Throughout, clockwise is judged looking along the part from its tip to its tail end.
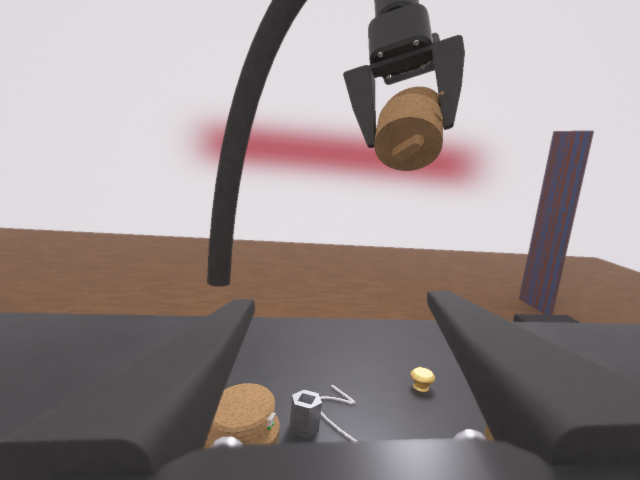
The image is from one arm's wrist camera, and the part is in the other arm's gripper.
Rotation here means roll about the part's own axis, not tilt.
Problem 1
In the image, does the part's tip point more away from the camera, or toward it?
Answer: toward
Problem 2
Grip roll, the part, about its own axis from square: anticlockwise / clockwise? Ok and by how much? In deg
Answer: 23° anticlockwise
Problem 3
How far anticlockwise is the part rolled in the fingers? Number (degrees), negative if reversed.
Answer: 23
